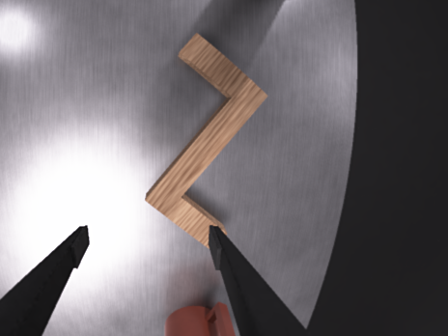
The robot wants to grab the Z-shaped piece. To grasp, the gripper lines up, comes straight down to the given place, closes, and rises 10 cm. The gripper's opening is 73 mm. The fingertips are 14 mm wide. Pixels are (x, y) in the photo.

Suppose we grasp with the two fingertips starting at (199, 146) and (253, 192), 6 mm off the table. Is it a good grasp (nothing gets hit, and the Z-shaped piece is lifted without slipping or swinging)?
No.
